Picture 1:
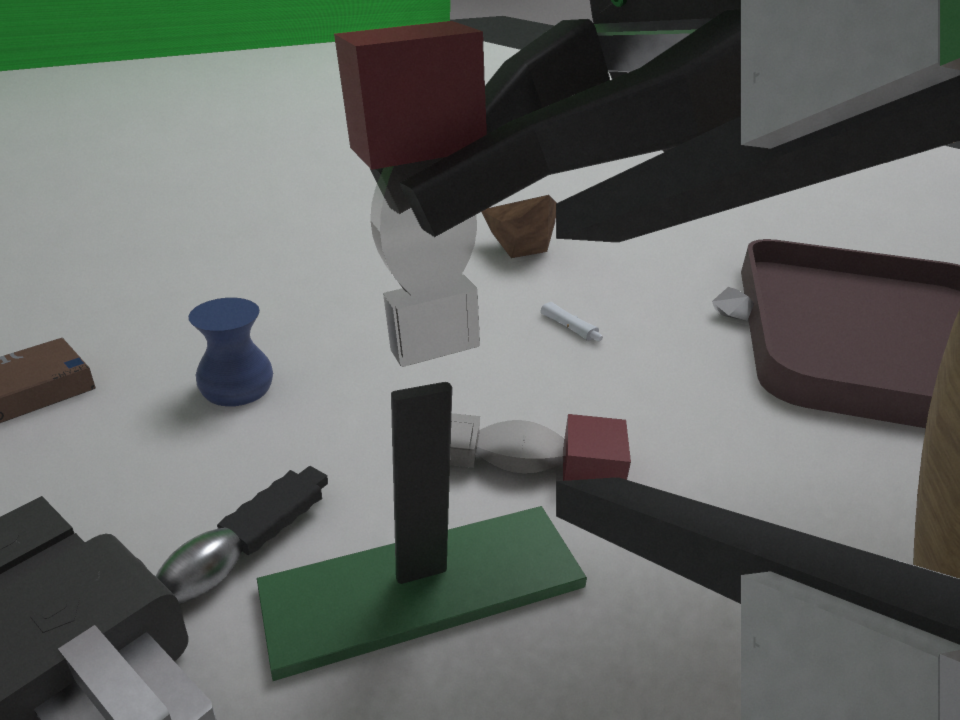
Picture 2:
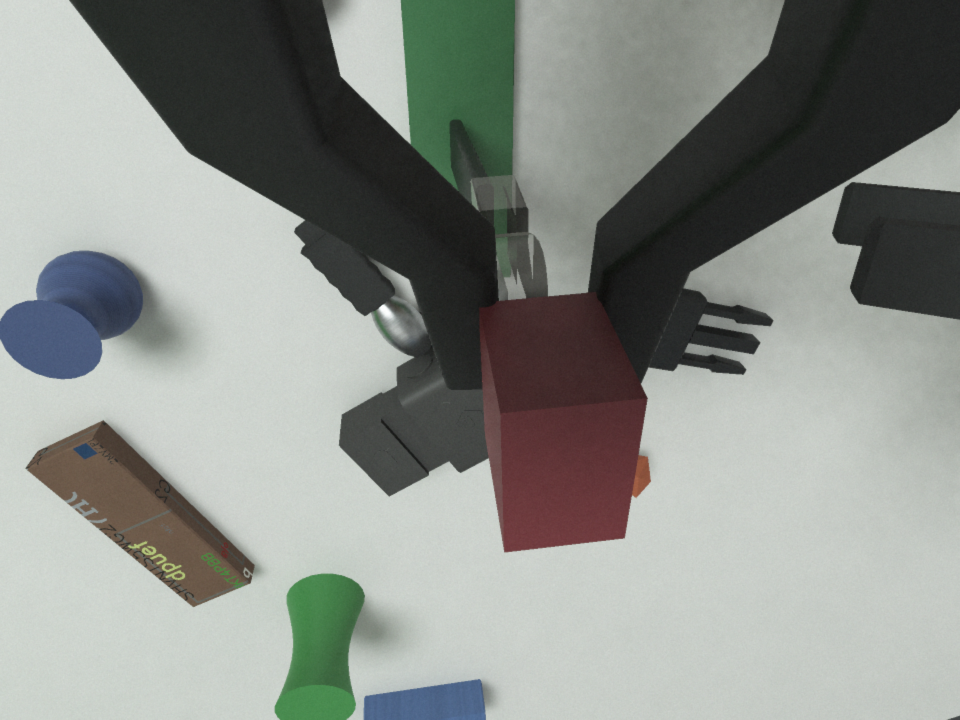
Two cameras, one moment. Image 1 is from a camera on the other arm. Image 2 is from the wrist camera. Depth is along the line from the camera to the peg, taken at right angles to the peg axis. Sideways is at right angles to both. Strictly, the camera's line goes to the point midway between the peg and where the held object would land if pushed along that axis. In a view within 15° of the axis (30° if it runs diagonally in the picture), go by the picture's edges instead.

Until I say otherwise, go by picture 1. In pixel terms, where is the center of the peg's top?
(421,390)

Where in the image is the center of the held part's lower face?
(435,348)

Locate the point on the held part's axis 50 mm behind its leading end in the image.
(415,127)

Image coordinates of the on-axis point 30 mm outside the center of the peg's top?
(422,276)

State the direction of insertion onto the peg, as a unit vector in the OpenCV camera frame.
[-0.05, 0.84, 0.54]

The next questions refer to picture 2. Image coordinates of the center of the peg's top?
(485,219)

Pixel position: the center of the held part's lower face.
(494,223)

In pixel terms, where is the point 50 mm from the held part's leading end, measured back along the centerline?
(541,387)

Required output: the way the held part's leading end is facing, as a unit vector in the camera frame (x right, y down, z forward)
[-0.11, -0.61, 0.79]

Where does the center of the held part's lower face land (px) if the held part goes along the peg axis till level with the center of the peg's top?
(486,204)

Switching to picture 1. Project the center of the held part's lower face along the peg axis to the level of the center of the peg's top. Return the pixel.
(434,389)

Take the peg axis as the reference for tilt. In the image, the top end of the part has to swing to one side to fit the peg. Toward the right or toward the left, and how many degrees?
Toward the right, 5°

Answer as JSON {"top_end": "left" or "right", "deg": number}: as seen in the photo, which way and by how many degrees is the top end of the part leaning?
{"top_end": "left", "deg": 5}

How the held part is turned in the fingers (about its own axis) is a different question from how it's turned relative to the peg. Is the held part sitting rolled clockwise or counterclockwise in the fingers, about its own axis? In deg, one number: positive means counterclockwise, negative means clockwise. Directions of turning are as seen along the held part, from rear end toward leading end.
-1

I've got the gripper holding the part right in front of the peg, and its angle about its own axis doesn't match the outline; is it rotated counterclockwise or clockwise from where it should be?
It's rotated 2° counterclockwise from where it should be.

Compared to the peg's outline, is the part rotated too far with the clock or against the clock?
against

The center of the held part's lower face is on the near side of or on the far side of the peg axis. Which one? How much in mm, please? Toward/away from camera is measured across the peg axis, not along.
far side, 0.7 mm

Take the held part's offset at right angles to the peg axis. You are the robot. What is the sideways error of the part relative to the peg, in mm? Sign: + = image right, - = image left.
+3.0 mm

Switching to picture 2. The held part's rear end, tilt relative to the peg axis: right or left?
left

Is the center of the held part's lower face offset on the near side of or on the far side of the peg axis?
near side

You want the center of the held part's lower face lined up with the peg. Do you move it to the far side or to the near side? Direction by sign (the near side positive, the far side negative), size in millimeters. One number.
-2.8
